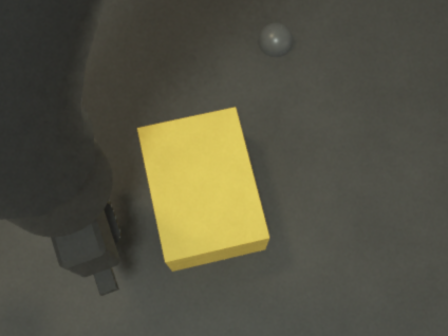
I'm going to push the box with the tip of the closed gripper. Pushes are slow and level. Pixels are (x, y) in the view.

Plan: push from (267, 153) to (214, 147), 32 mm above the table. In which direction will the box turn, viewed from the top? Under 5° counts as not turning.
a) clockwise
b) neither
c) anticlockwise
c

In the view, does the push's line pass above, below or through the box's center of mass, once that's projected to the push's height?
Above it
